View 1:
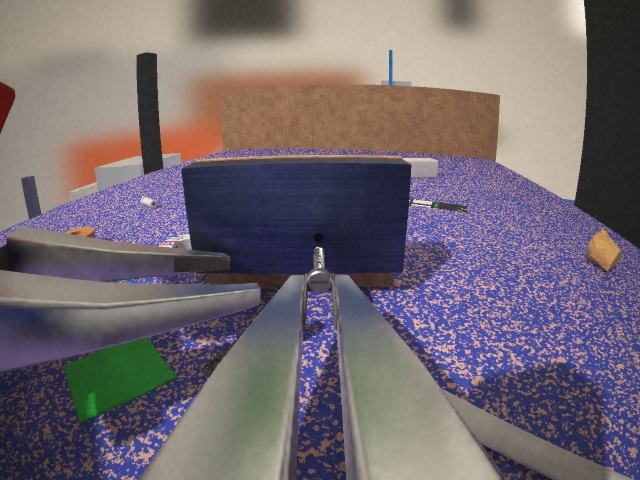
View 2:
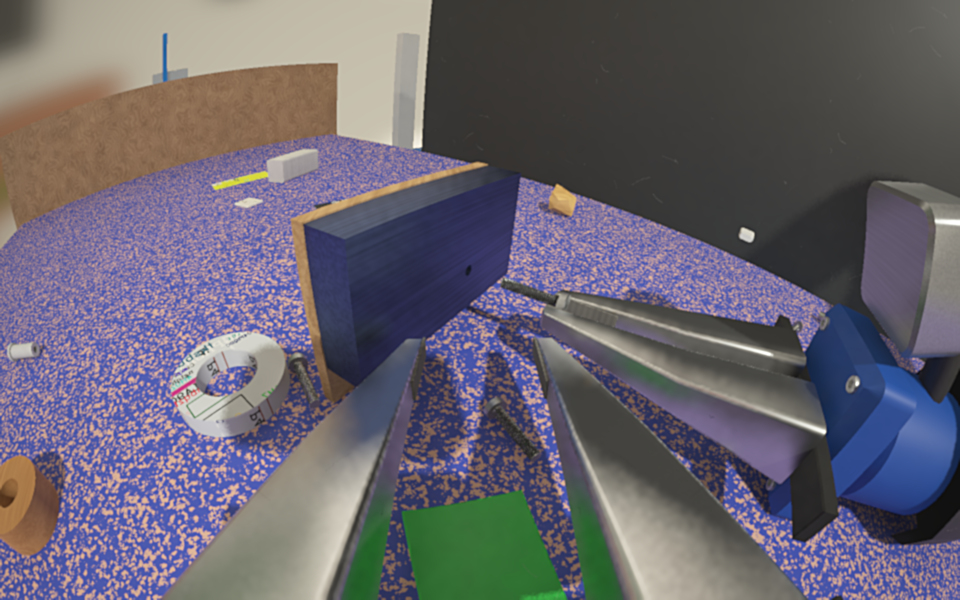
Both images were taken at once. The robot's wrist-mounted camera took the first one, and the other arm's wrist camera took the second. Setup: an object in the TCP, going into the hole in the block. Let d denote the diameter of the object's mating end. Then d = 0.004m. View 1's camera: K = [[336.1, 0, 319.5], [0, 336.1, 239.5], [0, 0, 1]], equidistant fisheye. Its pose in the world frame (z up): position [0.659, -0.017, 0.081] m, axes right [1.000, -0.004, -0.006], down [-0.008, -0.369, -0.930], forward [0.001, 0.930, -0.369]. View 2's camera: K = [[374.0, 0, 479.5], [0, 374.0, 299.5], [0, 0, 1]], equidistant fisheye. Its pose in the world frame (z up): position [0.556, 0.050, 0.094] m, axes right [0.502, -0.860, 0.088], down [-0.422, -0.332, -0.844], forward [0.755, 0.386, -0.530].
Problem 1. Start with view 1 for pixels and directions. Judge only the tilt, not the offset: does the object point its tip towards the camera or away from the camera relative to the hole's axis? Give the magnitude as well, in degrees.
0°

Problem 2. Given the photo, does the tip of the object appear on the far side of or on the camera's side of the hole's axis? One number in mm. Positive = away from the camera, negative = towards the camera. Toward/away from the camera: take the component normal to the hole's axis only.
0

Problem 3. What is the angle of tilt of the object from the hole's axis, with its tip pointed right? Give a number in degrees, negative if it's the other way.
0
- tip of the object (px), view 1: [319, 251]
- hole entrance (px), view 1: [319, 238]
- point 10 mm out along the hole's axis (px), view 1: [319, 247]
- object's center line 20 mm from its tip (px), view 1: [319, 277]
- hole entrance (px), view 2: [468, 270]
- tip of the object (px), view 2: [502, 282]
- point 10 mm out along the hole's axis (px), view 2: [493, 279]
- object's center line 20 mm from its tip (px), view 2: [556, 301]
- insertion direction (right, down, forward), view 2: [-0.86, -0.33, 0.39]
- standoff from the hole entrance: 14 mm
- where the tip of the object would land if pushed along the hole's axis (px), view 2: [468, 270]
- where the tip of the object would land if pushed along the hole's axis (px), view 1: [319, 238]
